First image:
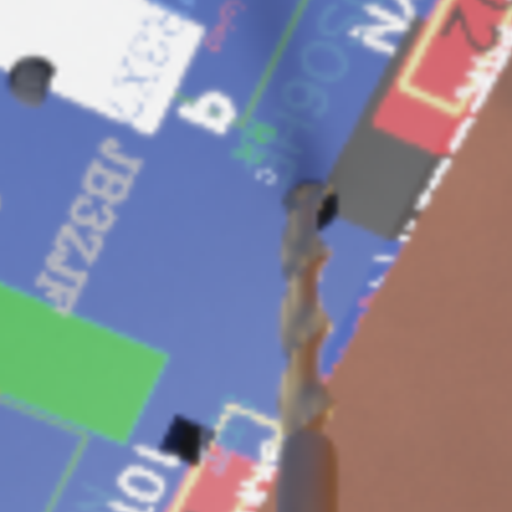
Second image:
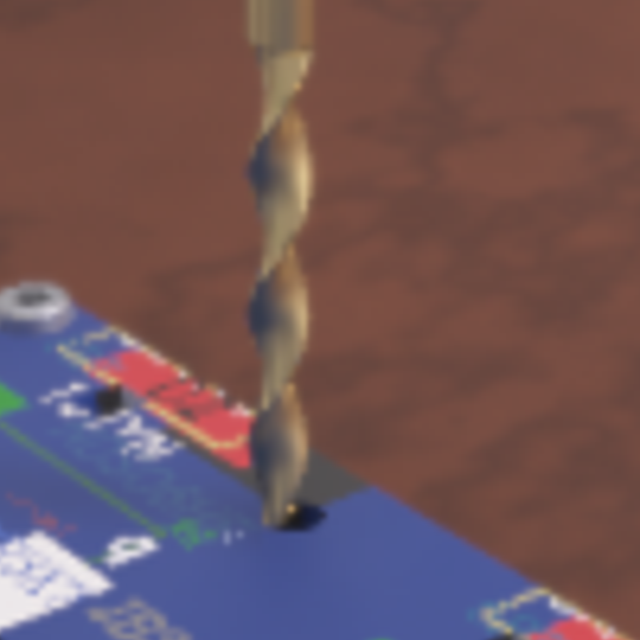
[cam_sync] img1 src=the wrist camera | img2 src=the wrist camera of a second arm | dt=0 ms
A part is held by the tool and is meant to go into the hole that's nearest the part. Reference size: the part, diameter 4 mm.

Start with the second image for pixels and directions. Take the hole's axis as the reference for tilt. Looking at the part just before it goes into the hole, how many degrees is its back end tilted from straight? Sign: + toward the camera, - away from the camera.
+4°
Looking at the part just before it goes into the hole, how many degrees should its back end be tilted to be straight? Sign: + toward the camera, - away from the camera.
-4°
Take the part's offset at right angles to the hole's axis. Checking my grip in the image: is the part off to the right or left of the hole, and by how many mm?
Left, 1.1 mm
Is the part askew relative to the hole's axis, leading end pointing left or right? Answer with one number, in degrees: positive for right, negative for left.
-6
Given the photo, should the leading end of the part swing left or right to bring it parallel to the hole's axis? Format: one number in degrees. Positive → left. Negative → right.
-6
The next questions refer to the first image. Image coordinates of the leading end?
[305, 195]
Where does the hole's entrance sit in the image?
[311, 206]
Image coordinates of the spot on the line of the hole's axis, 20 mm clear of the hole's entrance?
[312, 314]
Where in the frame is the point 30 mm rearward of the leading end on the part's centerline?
[306, 415]
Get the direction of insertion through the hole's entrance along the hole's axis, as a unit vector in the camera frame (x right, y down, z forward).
[0.00, -0.47, 0.88]
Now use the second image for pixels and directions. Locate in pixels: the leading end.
[275, 513]
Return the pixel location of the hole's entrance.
[293, 517]
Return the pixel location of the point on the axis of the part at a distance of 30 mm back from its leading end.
[280, 107]
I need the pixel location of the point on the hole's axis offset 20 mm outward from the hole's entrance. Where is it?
[262, 248]
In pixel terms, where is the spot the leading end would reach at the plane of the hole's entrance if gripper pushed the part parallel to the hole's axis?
[276, 517]
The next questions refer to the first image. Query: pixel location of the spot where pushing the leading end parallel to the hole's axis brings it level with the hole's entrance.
[305, 193]
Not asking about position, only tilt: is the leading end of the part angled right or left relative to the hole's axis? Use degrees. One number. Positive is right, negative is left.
0
